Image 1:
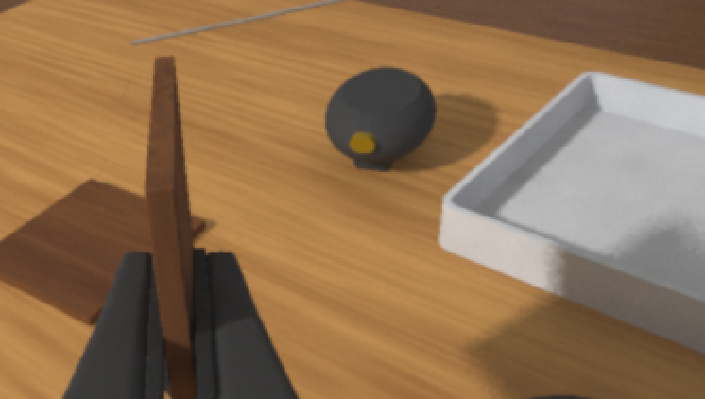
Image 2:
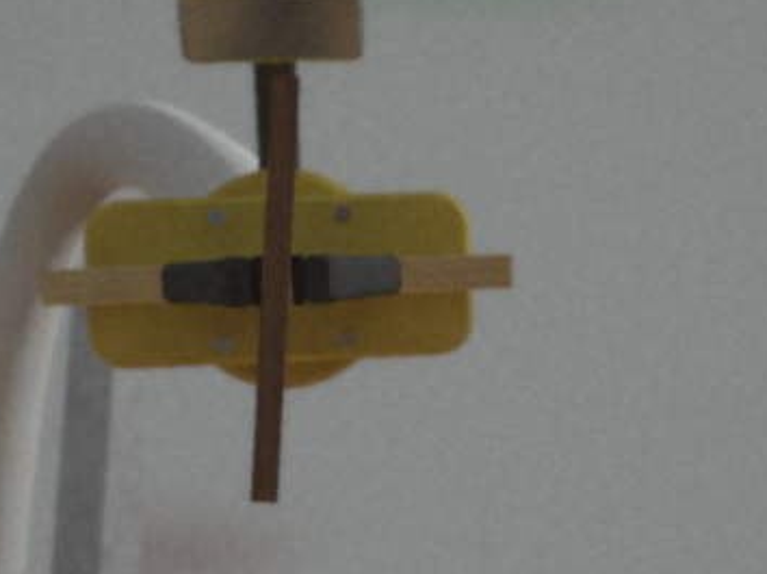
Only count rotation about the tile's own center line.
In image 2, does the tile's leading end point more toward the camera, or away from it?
Toward

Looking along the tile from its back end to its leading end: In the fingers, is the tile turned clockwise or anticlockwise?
Anticlockwise

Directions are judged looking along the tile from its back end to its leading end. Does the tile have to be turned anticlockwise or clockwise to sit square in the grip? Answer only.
Clockwise

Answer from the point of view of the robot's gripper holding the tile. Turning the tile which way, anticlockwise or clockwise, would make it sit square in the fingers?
Clockwise
